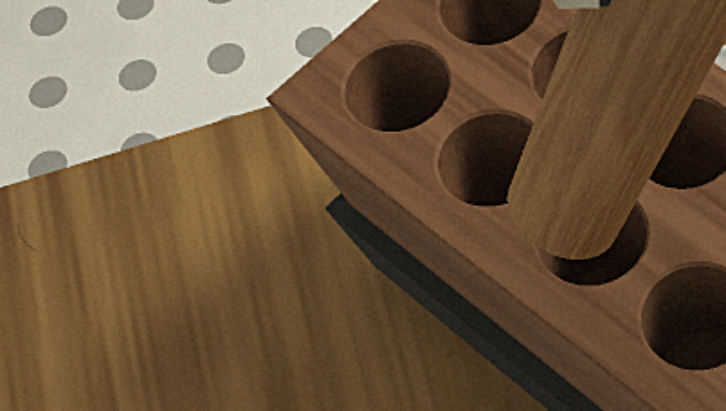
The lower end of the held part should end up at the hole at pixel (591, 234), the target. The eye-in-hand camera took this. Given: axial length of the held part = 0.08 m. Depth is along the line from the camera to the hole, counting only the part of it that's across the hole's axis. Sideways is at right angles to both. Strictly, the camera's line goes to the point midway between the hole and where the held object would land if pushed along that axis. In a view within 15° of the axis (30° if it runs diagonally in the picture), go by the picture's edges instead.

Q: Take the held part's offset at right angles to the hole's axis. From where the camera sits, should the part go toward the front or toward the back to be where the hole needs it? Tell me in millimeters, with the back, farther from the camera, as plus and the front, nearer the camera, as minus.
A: +9.4 mm
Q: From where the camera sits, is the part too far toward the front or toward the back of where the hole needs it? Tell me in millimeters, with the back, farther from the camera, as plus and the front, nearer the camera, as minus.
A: -9.4 mm
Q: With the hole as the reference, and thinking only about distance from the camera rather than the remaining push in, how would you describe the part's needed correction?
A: Further from the camera
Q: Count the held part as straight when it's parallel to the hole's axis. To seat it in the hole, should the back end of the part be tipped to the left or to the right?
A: left
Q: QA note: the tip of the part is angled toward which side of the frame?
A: Left
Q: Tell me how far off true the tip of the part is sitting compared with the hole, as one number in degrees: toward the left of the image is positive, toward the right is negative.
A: 29°
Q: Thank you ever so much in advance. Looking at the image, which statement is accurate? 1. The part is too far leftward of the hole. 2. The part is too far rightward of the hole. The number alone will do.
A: 1
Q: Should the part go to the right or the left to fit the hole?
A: It should go to the right.
